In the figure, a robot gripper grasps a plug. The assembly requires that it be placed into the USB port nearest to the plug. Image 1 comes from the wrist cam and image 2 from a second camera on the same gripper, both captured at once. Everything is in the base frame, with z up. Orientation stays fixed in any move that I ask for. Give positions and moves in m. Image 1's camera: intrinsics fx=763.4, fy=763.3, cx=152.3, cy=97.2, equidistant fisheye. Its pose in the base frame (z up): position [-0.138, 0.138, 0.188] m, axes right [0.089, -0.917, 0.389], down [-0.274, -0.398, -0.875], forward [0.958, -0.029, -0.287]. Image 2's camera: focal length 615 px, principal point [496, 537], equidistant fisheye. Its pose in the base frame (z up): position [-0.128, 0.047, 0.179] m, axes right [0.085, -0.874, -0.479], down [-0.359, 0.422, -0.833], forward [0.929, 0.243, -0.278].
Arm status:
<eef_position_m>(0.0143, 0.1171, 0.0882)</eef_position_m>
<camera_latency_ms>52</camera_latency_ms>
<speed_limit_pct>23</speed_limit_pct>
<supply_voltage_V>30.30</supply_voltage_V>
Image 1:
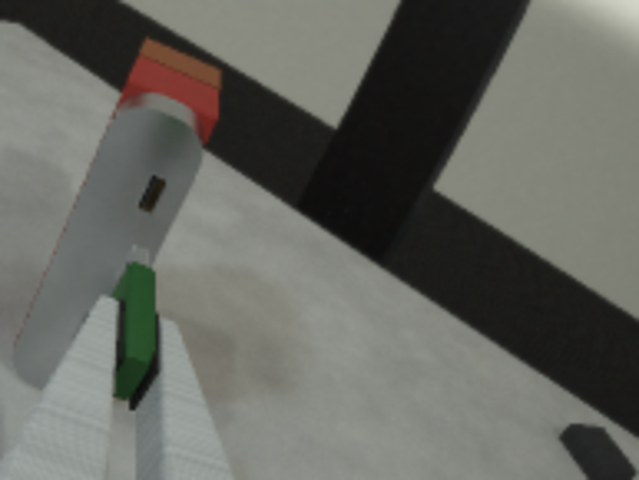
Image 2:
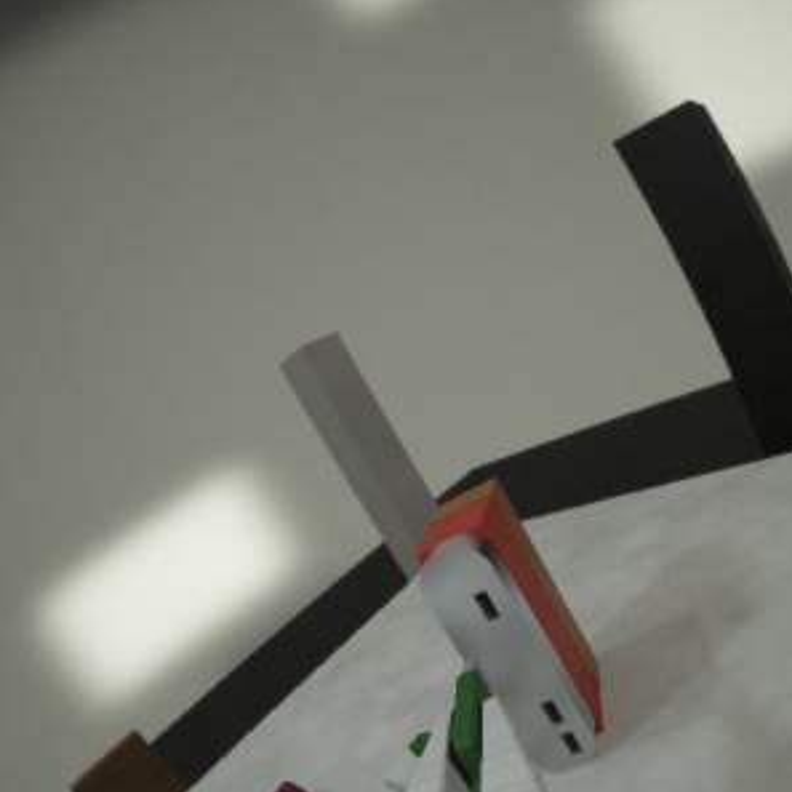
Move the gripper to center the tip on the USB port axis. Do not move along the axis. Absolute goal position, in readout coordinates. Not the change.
(0.0143, 0.1166, 0.0913)
